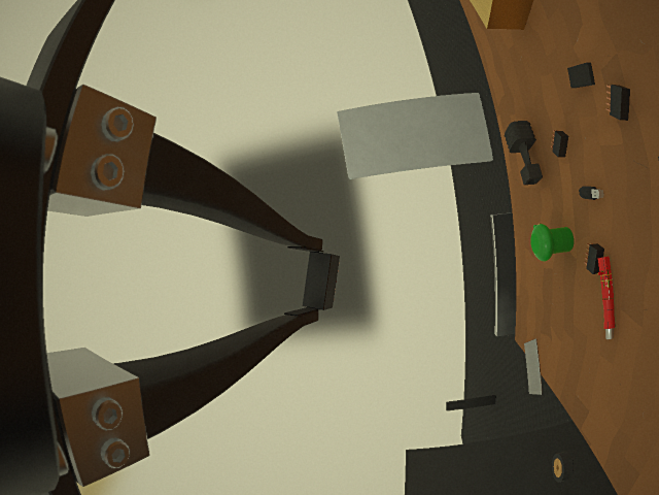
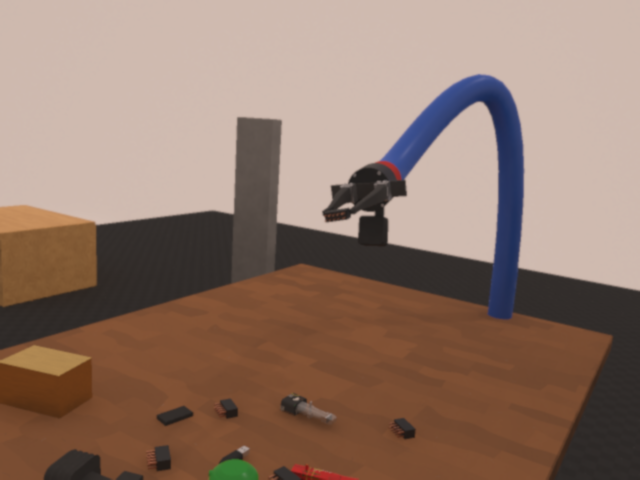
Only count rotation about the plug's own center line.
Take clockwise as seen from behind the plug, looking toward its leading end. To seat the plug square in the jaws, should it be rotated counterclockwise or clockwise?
Counterclockwise
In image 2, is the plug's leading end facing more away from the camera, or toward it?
Toward
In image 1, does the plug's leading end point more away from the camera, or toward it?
Away
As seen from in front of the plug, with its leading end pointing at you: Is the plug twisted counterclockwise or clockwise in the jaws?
Counterclockwise
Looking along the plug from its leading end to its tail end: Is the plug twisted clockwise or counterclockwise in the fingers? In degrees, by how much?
5 degrees counterclockwise
